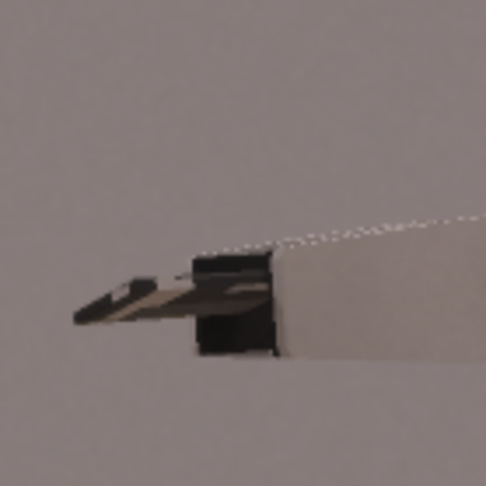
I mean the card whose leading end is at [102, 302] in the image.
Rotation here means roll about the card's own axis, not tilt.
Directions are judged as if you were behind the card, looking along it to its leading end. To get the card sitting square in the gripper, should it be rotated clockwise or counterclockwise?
counterclockwise

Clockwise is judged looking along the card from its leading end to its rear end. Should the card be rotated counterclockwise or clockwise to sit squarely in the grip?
clockwise
